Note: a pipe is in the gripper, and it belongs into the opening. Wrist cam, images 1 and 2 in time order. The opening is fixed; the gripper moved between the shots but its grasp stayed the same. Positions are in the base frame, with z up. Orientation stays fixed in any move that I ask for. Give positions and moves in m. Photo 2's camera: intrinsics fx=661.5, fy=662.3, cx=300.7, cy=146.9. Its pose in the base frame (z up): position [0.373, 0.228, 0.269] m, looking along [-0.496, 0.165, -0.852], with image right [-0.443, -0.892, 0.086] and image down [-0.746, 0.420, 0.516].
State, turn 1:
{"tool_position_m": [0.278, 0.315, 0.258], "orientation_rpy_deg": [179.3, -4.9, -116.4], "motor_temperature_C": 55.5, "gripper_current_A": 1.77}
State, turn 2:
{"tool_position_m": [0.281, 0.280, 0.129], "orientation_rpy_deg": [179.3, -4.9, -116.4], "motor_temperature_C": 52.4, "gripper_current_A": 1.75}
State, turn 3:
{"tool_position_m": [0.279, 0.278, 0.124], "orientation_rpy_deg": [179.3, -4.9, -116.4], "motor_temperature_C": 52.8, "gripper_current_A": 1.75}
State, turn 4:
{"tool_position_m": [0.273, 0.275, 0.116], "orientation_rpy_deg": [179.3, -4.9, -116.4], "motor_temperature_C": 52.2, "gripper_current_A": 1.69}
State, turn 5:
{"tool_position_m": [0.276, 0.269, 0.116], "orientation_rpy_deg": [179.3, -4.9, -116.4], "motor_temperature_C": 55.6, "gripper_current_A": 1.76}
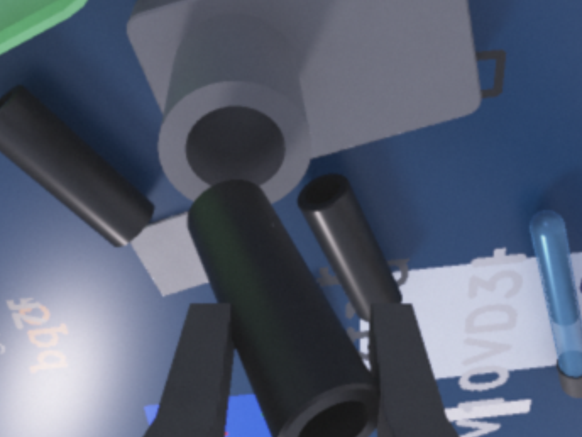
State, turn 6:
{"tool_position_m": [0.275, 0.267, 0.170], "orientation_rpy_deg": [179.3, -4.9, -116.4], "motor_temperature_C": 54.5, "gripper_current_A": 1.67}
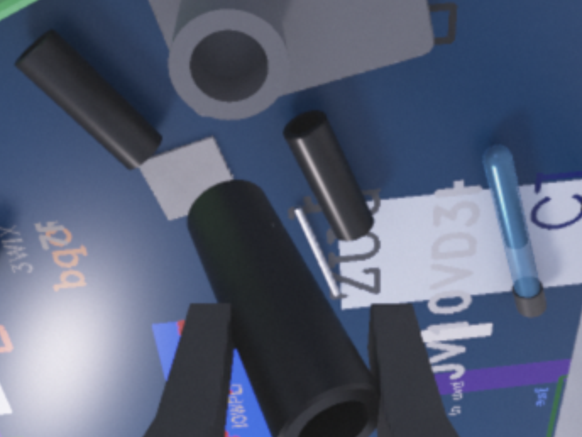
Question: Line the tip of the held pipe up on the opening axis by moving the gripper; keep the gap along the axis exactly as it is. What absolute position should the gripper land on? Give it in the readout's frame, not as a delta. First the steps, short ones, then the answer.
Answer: Now at [0.275, 0.267, 0.170]
Move by [0.010, -0.005, 0.000]
x: 0.275 + 0.010 = 0.285
y: 0.267 - 0.005 = 0.262
z: 0.170 + 0.000 = 0.170
Final answer: [0.285, 0.262, 0.170]
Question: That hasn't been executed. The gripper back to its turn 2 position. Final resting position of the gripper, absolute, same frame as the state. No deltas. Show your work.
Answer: Now at [0.275, 0.267, 0.170]
Move by [0.006, 0.013, -0.041]
x: 0.275 + 0.006 = 0.281
y: 0.267 + 0.013 = 0.280
z: 0.170 - 0.041 = 0.129
Final answer: [0.281, 0.280, 0.129]
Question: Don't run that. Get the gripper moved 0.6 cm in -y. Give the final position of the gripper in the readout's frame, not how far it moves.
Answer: [0.275, 0.261, 0.170]
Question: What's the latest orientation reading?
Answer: [179.3, -4.9, -116.4]
